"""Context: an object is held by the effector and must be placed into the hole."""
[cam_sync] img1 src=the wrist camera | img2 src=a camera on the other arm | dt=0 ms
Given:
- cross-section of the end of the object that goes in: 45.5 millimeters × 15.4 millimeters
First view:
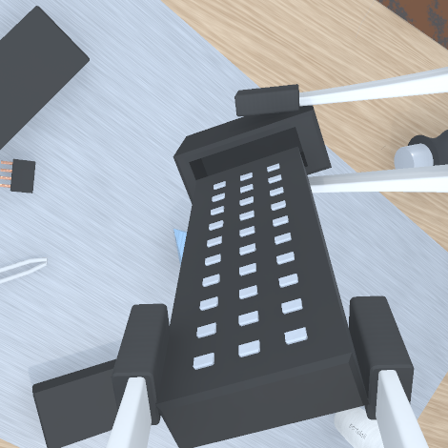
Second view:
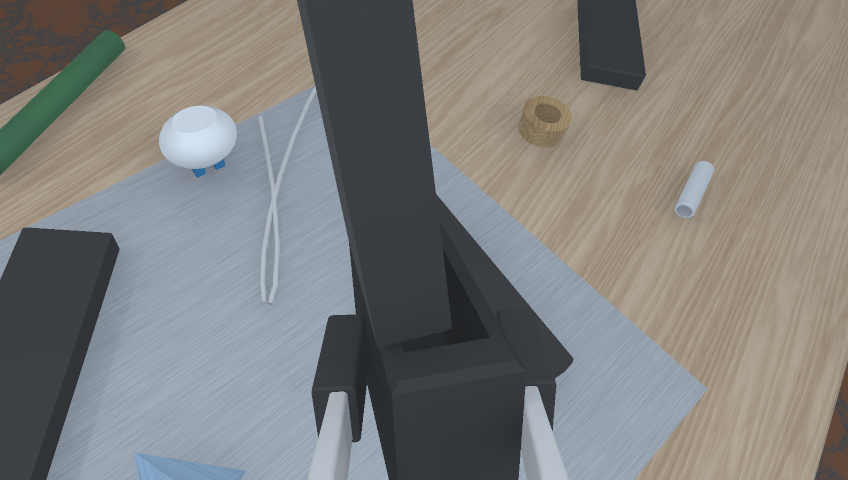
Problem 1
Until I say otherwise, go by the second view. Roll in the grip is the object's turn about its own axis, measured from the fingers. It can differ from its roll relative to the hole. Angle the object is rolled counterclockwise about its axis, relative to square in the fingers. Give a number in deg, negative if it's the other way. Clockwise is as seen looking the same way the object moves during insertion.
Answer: 17
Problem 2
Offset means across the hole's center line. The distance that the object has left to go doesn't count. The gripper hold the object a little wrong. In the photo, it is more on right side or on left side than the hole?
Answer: Left side
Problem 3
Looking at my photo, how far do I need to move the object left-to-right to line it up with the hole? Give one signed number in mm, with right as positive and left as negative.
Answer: +6.1 mm
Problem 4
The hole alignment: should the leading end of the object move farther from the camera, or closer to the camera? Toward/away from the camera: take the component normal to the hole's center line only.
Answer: farther
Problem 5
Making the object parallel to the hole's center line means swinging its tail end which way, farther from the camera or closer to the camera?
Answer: farther
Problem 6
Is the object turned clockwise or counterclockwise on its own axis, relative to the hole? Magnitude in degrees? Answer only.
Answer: 0°
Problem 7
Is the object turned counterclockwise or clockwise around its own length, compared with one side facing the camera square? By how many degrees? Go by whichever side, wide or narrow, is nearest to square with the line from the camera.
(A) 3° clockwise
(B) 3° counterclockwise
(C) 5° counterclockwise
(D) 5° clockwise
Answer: C
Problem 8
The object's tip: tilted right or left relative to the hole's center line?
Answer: right
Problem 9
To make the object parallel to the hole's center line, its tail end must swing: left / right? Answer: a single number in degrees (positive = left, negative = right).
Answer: -5
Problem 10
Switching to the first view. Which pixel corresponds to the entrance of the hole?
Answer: (247, 164)
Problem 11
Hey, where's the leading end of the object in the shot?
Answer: (252, 178)
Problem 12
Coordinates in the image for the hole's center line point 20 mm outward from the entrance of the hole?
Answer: (245, 177)
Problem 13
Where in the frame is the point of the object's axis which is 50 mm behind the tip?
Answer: (254, 231)
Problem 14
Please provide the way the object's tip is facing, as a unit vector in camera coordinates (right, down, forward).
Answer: [0.03, -0.45, 0.89]
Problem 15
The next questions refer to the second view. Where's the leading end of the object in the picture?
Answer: (393, 280)
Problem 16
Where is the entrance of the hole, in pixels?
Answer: (420, 281)
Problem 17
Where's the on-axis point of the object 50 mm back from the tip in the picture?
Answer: (356, 65)
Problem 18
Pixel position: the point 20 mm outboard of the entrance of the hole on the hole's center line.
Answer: (417, 204)
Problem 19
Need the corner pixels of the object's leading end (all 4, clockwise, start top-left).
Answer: (353, 240), (401, 229), (444, 331), (383, 346)
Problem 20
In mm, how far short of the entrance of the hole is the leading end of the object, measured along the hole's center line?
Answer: 1.3 mm
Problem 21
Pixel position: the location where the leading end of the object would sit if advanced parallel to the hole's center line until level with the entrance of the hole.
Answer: (394, 285)
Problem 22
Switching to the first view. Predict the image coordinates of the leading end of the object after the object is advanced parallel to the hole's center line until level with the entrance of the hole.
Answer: (252, 177)
